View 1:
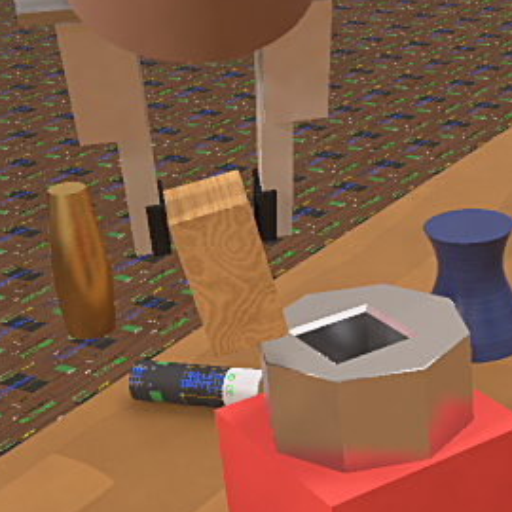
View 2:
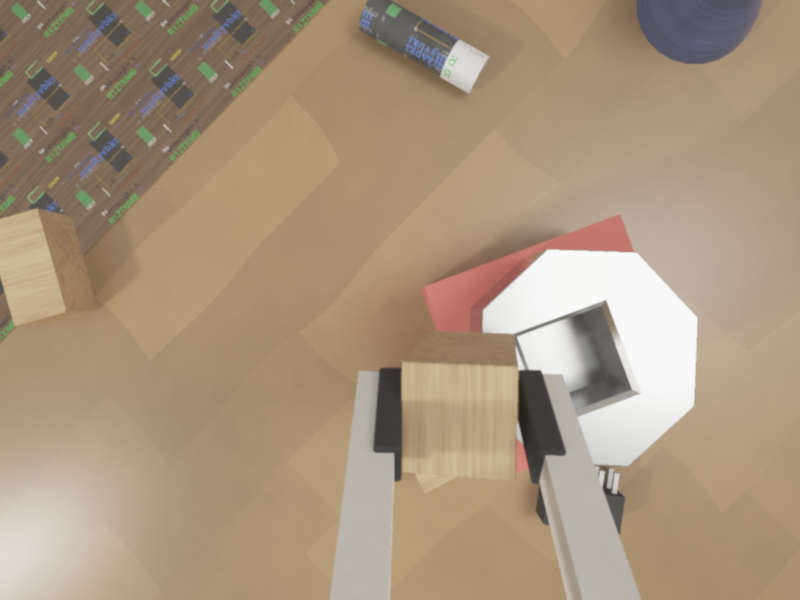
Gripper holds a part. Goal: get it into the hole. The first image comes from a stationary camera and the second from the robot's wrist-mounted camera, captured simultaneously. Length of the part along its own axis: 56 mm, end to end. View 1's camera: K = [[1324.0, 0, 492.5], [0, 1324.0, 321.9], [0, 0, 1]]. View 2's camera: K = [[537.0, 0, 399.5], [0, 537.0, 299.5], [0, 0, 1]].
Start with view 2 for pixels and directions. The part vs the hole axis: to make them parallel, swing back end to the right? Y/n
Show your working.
Tip at (471, 372)
50 mm back along its center line: (459, 414)
If it were straight, that would be at (494, 400)
The difference has a component of 33.8 px to the left
At about 3.96 px/mm, that's 33.8 / 3.96 = 8.5 mm
Its back end leans asin(8.5 / 50) = 10° that way, so its tip points to the right
Answer: yes
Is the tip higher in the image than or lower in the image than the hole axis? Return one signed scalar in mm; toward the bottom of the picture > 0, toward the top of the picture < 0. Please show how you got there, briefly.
Tip at (471, 372), hole at (576, 363)
Gap along the axis ≈ 10.0 mm
Pushed straight in, it lands at (467, 368)
Its miss has a component of 4.9 px toward the bottom of the picture
Scale that way ≈ 2.75 px/mm
Offset = 4.9 / 2.75 = 1.8 mm
Answer: 1.8
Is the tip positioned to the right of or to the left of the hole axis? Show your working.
Tip at (471, 372), hole at (576, 363)
Gap along the axis ≈ 10.0 mm
Pushed straight in, it lands at (467, 368)
Its miss has a component of 108.5 px to the left
Scale that way ≈ 2.76 px/mm
Offset = 108.5 / 2.76 = 39.3 mm
Answer: left
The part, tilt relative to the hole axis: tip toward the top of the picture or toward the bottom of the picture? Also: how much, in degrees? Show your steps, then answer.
Tip at (471, 372)
50 mm back along its center line: (459, 414)
If it were straight, that would be at (494, 400)
The difference has a component of 14.7 px toward the bottom of the picture
At about 3.95 px/mm, that's 14.7 / 3.95 = 3.7 mm
Its back end leans asin(3.7 / 50) = 4° that way, so its tip points toward the top of the picture
Answer: up, 4°
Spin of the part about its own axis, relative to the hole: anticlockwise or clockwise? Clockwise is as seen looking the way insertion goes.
clockwise
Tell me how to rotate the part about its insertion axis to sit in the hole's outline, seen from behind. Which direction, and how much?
Counterclockwise, 21 degrees
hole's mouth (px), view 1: (352, 332)
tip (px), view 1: (247, 327)
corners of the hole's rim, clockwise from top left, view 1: (293, 331), (365, 306), (411, 334), (338, 361)
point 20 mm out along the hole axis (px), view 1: (348, 285)
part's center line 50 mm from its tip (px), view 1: (208, 210)
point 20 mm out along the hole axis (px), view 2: (595, 371)
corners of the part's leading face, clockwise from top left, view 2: (430, 330), (513, 333), (511, 414), (430, 410)
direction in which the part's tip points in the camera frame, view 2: [0.19, -0.08, 0.98]
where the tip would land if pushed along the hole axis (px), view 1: (250, 351)
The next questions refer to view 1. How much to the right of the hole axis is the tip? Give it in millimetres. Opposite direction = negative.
-38.7
